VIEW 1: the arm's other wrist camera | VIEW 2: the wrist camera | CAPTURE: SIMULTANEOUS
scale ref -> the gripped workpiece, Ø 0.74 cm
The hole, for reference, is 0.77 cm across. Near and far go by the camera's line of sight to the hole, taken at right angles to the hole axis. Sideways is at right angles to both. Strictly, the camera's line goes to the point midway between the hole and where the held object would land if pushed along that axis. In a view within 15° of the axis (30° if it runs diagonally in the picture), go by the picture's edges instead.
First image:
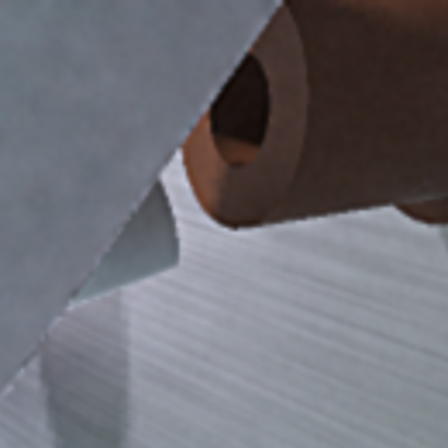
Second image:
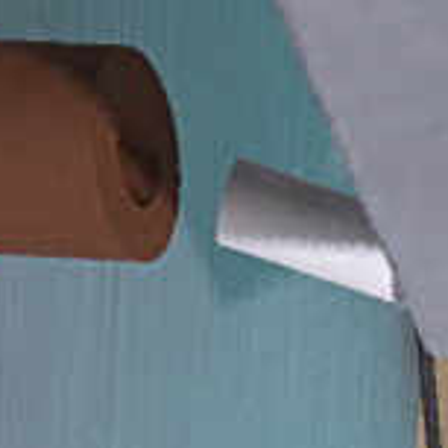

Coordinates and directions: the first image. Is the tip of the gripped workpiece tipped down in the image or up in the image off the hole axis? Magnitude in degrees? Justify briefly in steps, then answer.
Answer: Tip at (161, 218)
10 mm back along its center line: (28, 270)
If it were straight, that would be at (34, 239)
The difference has a component of 31.1 px down in the image
At about 14.27 px/mm, that's 31.1 / 14.27 = 2.2 mm
Its back end leans asin(2.2 / 10) = 13° that way, so its tip points up in the image
So: up, 13°
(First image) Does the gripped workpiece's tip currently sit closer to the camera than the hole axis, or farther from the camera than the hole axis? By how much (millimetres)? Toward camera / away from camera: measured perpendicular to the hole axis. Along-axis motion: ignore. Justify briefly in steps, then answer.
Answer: The first image: tip at (161, 218), hole at (238, 109)
The second image: tip at (229, 200), hole at (139, 157)
Let g be the gap along the axis, d the offset away from the first image's camera, and s the offset downward in the first image
s ≈ 6.5 mm
In the first image it looks 5.2 mm out along the axis: 0.85 g + 0.53 d - 0.02 s = 5.2
In the second image it looks 3.1 mm across the axis (down is positive): 0.99 d + 0.1 s = 3.1
Solving: g = 4.7 mm, d = 2.5 mm
So: farther, 2.5 mm
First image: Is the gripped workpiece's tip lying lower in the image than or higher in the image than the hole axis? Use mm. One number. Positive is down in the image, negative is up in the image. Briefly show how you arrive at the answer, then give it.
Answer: Tip at (161, 218), hole at (238, 109)
Gap along the axis ≈ 4.8 mm
Pushed straight in, it lands at (221, 209)
Its miss has a component of 96.5 px down in the image
Scale that way ≈ 14.77 px/mm
Offset = 96.5 / 14.77 = 6.5 mm
So: 6.5
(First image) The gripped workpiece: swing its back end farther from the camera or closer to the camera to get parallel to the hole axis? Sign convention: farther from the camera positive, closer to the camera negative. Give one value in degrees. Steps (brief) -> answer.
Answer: If it were straight, the gripped workpiece would be seen about 61° from end-on
It's seen about 77° from end-on
Its back end leans 77 - 61 = 16° farther from the camera, so its tip points closer to the camera
So: -16
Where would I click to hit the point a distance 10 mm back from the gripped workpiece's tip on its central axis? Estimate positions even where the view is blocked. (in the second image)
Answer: (345, 240)
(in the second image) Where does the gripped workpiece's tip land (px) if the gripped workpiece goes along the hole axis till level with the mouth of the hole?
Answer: (174, 197)
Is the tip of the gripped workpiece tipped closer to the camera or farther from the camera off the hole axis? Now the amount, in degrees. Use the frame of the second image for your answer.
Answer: closer, 12°
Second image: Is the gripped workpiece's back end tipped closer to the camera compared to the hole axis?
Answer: no
